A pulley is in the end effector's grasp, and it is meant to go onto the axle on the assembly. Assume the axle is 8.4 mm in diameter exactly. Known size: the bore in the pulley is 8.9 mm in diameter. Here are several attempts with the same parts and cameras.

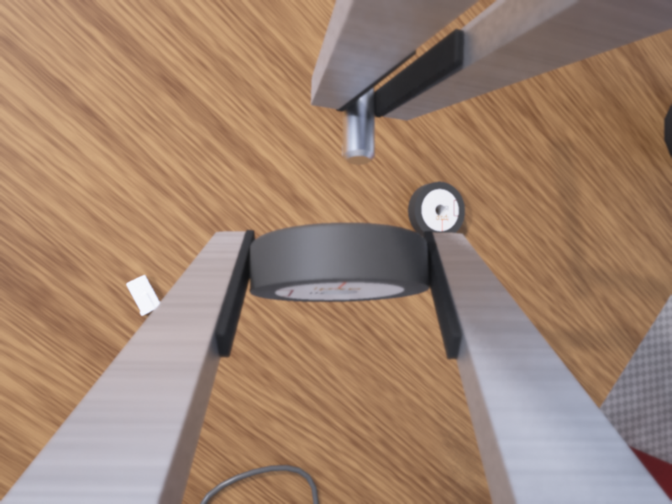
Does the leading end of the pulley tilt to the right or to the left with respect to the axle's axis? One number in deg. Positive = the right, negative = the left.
-2
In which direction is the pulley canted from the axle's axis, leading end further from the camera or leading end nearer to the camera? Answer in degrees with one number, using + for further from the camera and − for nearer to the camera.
0
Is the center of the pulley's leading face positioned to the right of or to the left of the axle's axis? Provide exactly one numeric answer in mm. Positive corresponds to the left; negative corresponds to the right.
5.1
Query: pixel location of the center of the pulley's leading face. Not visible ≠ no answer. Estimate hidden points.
(338, 244)
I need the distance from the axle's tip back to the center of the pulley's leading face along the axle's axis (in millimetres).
22.2 mm

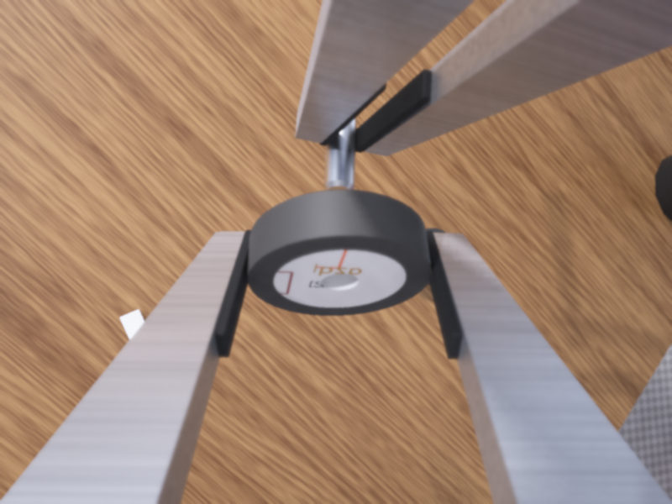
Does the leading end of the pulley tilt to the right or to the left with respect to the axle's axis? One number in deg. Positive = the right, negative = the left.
-4
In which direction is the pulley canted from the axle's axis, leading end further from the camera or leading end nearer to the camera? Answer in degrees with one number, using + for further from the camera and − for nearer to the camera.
11
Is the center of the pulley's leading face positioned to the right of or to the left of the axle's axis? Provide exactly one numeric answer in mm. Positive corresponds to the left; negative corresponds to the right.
-0.2
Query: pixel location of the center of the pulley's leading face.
(337, 238)
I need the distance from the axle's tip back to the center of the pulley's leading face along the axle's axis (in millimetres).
16.2 mm

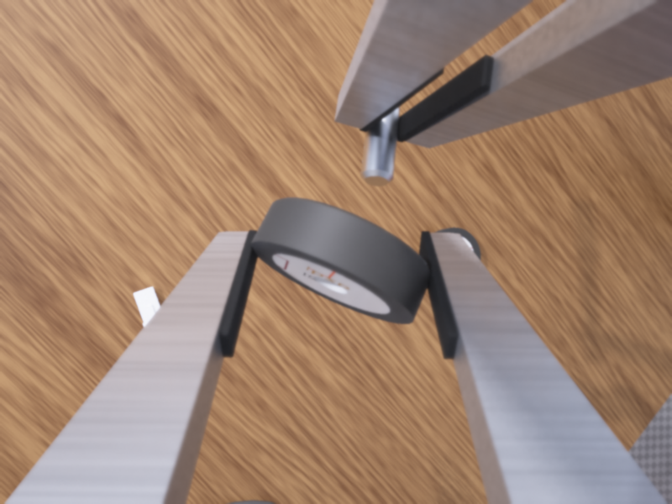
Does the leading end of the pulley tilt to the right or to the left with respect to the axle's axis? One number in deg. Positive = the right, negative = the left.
18
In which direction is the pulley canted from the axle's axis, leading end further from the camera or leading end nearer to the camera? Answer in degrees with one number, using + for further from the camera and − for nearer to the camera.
-1
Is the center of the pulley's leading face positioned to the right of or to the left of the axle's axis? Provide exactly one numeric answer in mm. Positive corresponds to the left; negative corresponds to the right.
4.7
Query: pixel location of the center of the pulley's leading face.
(350, 242)
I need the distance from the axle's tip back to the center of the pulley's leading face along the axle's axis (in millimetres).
16.7 mm

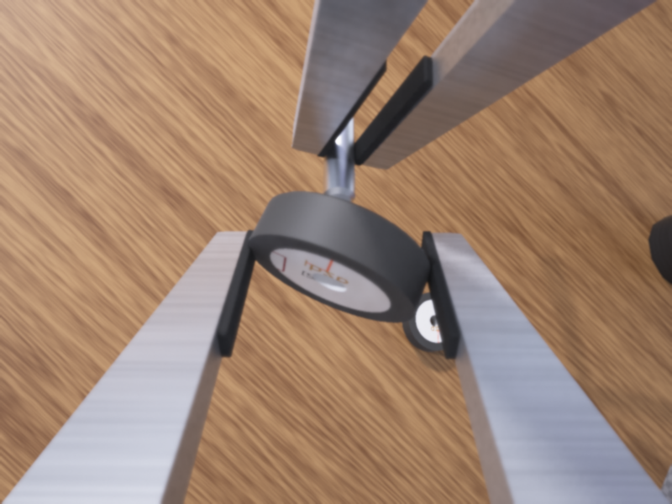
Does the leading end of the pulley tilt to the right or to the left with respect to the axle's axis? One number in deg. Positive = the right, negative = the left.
22
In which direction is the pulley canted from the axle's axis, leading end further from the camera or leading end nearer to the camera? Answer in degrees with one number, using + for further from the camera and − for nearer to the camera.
-7
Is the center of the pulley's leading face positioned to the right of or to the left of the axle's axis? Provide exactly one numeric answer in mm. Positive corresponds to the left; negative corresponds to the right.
-2.3
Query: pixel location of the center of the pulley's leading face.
(347, 240)
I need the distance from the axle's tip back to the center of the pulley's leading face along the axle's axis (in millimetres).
11.1 mm

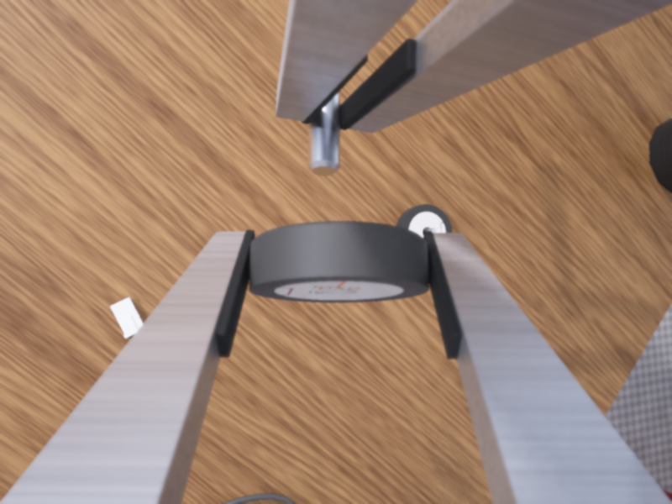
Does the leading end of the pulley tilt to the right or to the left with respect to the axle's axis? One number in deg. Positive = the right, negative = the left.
0
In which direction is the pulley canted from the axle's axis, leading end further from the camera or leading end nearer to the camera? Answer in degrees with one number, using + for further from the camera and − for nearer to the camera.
-3
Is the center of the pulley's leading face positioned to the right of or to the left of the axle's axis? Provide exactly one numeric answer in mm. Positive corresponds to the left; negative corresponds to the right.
-3.9
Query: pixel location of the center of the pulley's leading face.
(338, 244)
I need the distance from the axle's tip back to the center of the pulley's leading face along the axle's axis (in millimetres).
19.8 mm

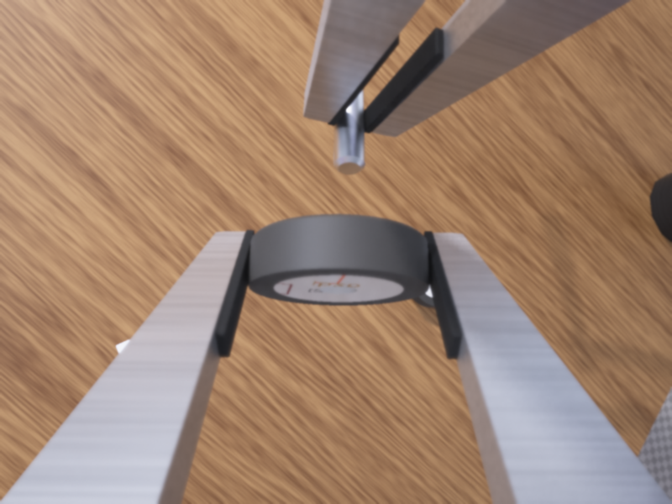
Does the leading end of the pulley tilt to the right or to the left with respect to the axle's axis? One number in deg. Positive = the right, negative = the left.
0
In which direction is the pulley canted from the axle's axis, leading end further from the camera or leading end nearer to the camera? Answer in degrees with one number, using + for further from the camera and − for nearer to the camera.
-7
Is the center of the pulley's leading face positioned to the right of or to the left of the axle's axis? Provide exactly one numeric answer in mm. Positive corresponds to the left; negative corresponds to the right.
2.6
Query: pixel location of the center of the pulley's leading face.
(339, 243)
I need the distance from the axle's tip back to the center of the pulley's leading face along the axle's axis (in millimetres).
21.5 mm

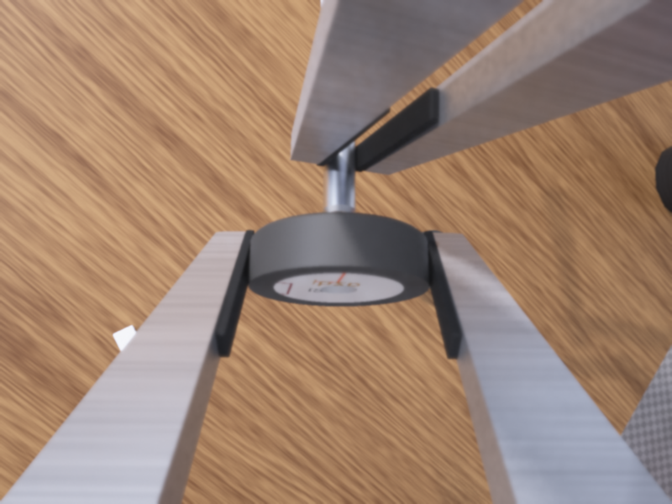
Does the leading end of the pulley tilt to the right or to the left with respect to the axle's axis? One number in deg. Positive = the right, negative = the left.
0
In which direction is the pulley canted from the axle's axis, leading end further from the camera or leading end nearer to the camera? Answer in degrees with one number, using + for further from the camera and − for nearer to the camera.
0
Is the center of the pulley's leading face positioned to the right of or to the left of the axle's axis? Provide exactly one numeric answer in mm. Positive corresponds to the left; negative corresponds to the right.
0.0
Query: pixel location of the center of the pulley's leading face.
(339, 242)
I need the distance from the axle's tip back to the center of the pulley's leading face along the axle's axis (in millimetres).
7.3 mm

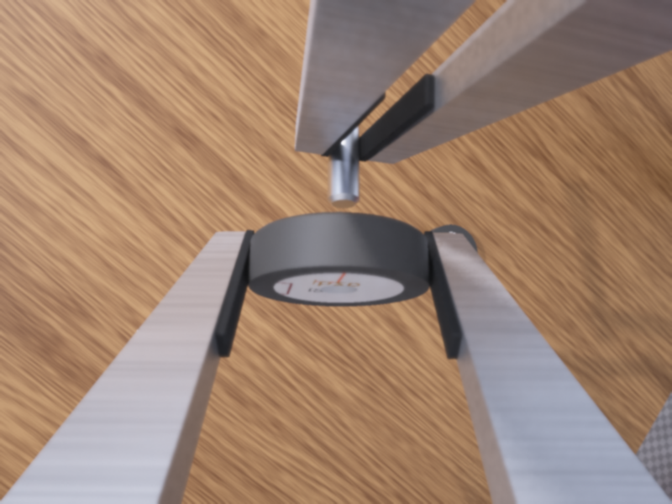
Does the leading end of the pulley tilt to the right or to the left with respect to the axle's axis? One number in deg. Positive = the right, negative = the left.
0
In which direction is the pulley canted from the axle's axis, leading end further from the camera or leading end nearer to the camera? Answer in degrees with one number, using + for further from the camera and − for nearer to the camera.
0
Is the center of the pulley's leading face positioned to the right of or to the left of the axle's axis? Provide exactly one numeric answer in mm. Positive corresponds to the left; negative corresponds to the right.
1.1
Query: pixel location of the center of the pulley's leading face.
(339, 242)
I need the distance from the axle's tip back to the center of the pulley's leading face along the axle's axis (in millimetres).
11.0 mm
